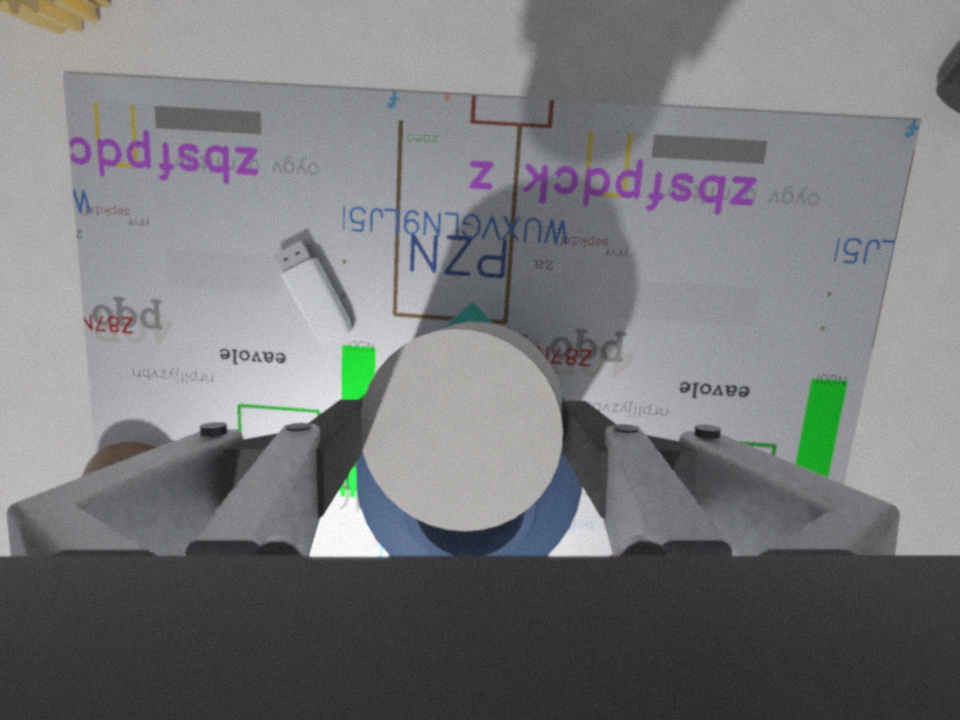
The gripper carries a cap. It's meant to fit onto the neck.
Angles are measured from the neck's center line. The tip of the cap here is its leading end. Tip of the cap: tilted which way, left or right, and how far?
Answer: 10° to the right

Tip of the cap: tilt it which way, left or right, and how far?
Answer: 10° to the left

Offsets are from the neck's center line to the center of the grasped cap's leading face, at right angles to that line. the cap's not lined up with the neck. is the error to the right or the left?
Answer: to the right

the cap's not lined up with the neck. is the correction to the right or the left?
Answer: to the left

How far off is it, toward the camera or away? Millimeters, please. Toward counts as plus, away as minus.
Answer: +33.5 mm

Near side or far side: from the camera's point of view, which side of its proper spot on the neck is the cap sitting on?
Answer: Near side

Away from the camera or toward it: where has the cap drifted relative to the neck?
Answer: Toward it
